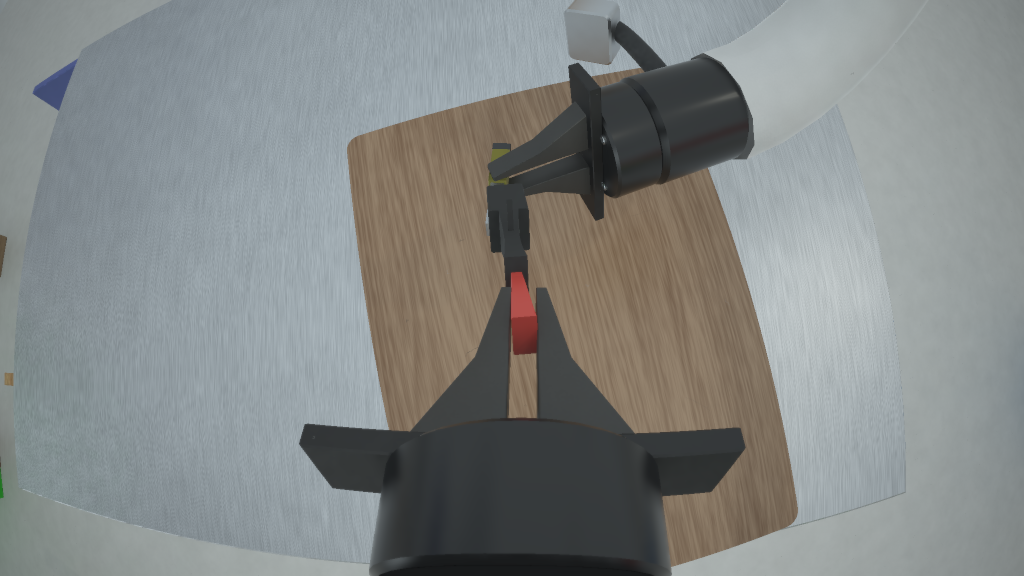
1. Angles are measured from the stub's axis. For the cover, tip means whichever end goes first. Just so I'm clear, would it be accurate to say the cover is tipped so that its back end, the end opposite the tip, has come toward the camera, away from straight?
Yes
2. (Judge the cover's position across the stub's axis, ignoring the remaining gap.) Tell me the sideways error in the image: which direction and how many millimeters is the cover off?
Right, 4 mm
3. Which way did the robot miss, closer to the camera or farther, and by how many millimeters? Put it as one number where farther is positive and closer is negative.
-30 mm
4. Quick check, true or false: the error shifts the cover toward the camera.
True
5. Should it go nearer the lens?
No
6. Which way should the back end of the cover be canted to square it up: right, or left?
It should be canted left.
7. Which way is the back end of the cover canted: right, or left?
It's canted right.
